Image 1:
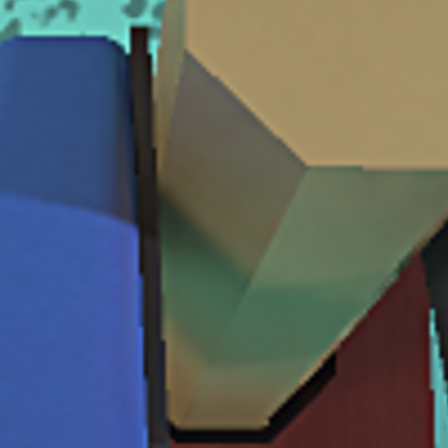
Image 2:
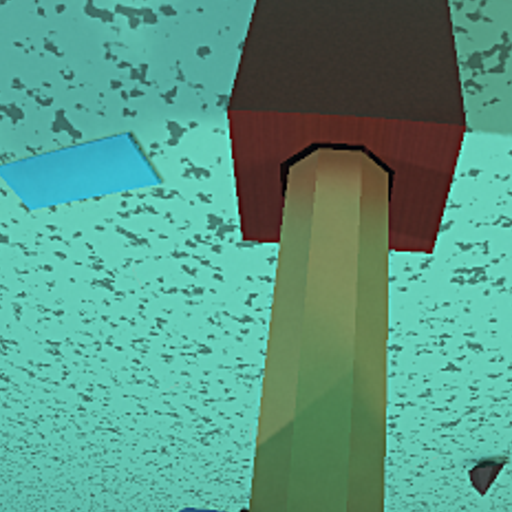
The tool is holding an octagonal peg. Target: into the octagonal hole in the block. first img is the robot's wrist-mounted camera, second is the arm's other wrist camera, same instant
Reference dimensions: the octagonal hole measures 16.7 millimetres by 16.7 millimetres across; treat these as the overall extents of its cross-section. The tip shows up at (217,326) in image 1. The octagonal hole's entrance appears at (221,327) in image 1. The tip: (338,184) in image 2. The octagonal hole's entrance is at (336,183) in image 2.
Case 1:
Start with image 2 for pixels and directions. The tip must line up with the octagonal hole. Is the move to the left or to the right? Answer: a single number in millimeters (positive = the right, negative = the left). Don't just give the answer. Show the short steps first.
Tip at (338,184), octagonal hole at (336,183)
Gap along the axis ≈ 0.2 mm
Pushed straight in, it lands at (338,183)
Its miss has a component of 1.8 px to the right
Scale that way ≈ 6.7 px/mm
Offset = 1.8 / 6.7 = 0.3 mm
Answer: -0.3

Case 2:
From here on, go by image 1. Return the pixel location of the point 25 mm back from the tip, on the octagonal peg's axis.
(244,270)

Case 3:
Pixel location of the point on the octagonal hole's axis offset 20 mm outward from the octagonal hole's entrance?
(241,283)

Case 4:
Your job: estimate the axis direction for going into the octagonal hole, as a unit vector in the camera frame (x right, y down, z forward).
[-0.01, 0.29, 0.96]

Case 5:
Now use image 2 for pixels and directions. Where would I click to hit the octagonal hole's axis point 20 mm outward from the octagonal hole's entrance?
(328,296)

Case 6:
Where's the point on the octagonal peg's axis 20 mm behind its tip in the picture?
(330,297)

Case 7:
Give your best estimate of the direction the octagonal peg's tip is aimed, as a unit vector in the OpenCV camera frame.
[0.06, -0.85, 0.53]

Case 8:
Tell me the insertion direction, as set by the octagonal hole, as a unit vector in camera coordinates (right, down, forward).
[0.05, -0.85, 0.52]

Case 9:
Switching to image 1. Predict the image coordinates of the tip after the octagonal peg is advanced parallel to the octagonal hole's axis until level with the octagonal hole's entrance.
(217,326)
